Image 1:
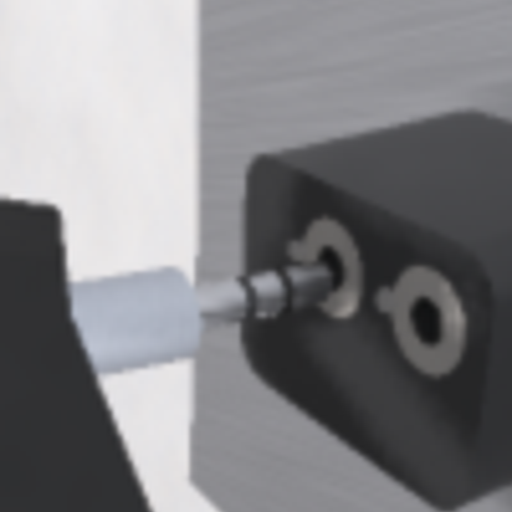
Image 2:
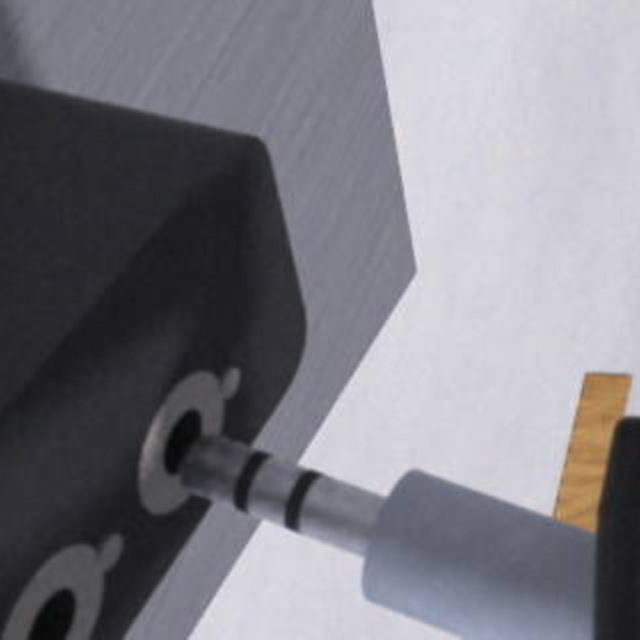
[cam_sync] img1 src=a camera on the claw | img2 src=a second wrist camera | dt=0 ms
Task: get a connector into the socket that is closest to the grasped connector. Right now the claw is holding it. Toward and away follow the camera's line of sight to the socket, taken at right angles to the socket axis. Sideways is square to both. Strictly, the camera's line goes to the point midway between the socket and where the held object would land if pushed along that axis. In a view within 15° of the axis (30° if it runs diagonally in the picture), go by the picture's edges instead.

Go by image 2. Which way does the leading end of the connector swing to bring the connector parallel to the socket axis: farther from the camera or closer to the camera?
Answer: farther

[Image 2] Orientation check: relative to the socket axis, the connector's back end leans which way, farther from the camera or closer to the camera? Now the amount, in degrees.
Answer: 2° farther

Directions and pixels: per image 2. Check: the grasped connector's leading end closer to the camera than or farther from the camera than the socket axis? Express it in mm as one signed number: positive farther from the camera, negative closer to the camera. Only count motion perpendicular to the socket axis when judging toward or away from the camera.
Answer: -1

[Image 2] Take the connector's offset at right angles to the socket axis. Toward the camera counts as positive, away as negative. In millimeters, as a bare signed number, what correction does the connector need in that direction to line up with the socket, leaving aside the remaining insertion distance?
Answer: -1

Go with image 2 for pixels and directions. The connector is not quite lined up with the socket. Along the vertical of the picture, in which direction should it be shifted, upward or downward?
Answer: Upward

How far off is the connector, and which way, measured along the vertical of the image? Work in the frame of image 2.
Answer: 1 mm toward the bottom

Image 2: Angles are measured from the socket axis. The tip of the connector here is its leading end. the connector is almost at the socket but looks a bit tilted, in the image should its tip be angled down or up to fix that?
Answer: its tip should be angled down.

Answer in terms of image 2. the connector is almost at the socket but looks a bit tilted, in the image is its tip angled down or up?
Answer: its tip is angled up.
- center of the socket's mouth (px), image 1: (331, 268)
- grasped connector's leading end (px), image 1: (324, 280)
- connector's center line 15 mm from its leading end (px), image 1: (164, 315)
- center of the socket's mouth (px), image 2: (182, 441)
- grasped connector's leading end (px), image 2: (191, 458)
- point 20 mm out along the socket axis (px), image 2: (474, 532)
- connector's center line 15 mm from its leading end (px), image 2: (408, 540)
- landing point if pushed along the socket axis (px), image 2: (171, 452)
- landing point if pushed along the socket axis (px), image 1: (338, 276)

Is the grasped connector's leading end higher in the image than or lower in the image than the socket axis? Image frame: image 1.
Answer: lower

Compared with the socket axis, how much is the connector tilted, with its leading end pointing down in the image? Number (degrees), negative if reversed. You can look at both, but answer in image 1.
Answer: +2

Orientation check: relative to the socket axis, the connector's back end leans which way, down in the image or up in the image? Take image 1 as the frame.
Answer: up
